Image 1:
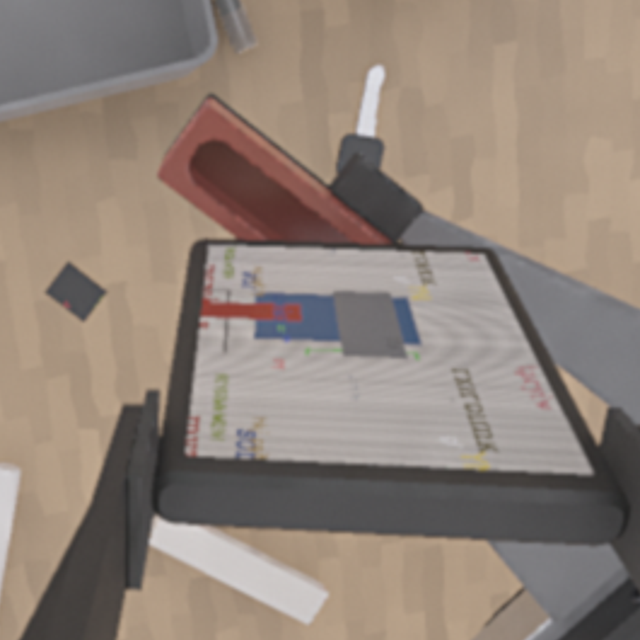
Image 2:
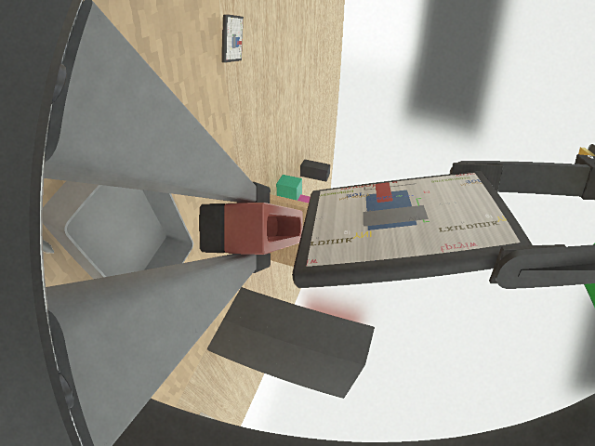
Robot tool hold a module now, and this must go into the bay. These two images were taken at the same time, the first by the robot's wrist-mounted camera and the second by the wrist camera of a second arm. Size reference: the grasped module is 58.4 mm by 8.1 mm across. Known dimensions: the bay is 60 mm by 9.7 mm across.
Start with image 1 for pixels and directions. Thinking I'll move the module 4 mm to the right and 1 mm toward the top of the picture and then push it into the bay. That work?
Not yet. That move goes the wrong way. Swing the module's back end 7° toward the top of the picture, pivoting on its leading end. Twist it 36° clockwise, as seen from its back end. Shift the module 4 mm to the left and 1 mm toward the top of the picture. Then guide it straight in.
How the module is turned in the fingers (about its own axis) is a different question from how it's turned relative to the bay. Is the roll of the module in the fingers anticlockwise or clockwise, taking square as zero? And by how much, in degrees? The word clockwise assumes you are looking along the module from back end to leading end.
0°
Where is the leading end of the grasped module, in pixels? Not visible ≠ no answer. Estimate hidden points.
(341, 260)
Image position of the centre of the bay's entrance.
(315, 245)
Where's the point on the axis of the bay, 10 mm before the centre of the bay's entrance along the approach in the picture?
(319, 257)
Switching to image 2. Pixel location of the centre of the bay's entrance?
(288, 227)
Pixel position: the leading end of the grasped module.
(304, 231)
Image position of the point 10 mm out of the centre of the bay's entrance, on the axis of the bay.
(311, 227)
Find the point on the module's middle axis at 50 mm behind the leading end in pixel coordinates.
(428, 218)
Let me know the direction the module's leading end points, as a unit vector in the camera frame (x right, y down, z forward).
[-0.96, 0.11, 0.27]
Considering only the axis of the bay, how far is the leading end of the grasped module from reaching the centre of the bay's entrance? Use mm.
8 mm
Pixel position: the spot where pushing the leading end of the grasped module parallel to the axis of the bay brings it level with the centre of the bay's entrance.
(285, 231)
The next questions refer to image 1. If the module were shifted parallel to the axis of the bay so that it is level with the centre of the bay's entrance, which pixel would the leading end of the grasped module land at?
(337, 250)
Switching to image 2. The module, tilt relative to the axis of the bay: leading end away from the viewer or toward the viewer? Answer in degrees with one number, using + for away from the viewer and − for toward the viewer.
4
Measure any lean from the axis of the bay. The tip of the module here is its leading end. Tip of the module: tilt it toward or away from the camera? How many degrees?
Toward, 4°
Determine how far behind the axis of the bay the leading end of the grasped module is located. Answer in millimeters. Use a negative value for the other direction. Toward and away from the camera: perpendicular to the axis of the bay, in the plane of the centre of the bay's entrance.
-4
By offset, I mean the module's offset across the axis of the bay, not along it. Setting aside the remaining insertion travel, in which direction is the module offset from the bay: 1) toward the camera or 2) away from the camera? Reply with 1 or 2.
1
